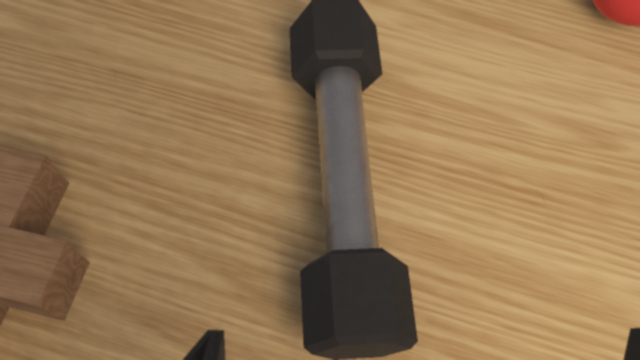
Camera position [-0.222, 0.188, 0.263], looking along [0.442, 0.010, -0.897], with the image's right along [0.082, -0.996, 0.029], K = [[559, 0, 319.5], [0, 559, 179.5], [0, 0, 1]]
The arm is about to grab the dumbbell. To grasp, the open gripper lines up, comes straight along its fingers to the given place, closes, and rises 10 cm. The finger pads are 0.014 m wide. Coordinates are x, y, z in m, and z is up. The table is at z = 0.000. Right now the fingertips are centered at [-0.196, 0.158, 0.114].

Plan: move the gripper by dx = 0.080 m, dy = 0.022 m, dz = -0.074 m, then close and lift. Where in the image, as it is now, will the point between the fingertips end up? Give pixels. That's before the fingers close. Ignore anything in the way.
[344, 189]

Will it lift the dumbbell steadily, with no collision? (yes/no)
no

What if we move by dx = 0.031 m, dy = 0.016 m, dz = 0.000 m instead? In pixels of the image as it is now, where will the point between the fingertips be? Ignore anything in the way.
[370, 233]

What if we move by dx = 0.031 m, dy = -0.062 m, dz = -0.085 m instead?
[535, 323]
